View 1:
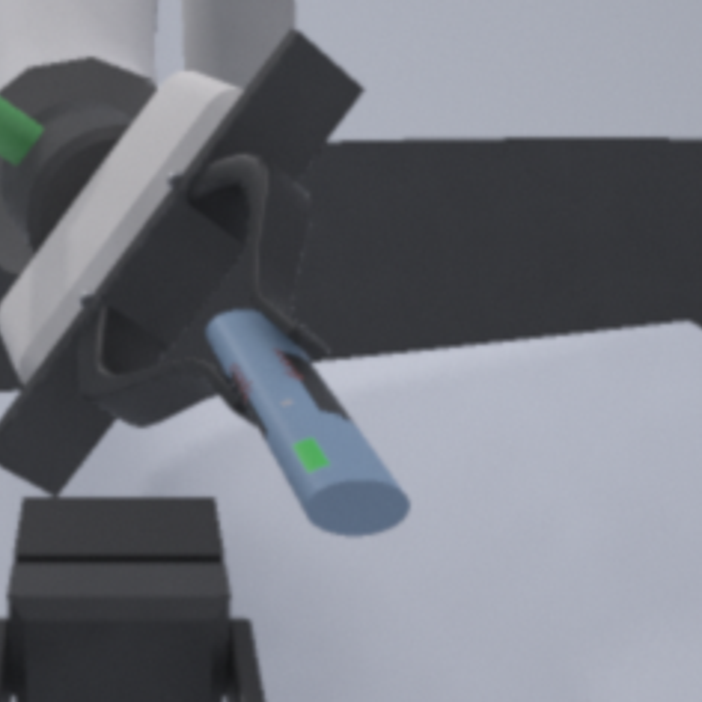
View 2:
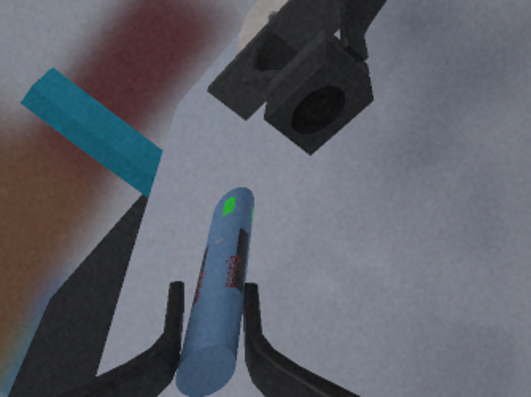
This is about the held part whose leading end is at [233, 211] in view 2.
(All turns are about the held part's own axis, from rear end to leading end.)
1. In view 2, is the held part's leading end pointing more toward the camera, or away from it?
Away

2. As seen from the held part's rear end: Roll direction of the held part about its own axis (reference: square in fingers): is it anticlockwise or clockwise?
Clockwise

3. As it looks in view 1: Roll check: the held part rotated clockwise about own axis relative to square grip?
No

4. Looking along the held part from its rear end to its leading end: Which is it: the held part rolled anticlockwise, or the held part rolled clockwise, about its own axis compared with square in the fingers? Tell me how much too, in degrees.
26 degrees clockwise

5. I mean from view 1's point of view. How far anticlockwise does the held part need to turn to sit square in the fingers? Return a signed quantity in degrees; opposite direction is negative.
-26

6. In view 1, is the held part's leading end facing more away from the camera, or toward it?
Toward
